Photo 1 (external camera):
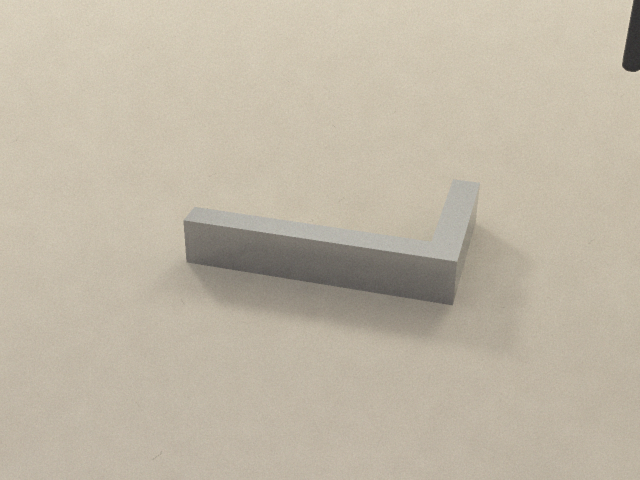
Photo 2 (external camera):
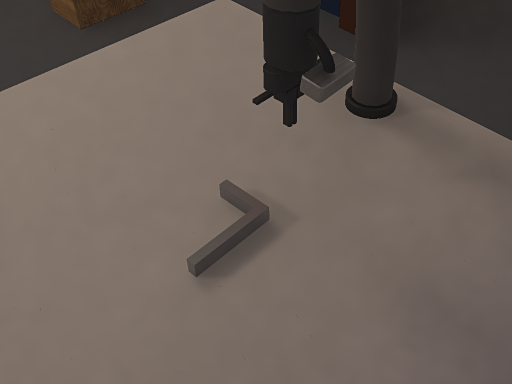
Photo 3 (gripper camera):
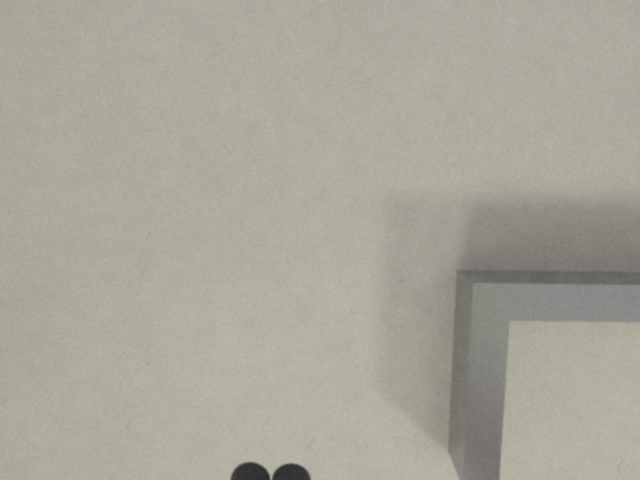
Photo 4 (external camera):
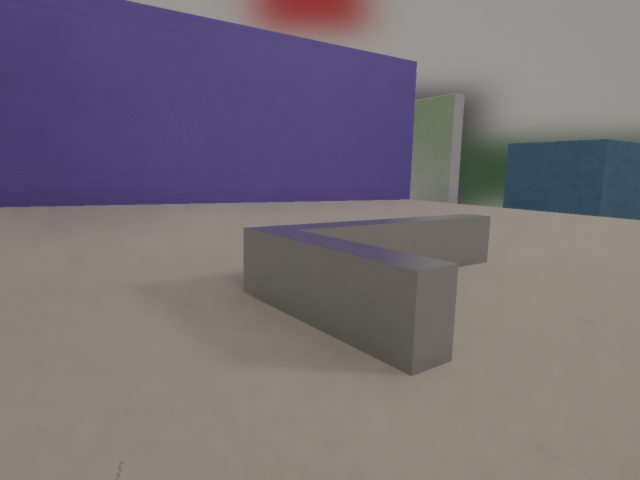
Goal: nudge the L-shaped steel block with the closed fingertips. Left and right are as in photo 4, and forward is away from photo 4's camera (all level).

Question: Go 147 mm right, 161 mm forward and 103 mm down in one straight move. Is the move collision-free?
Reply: Yes
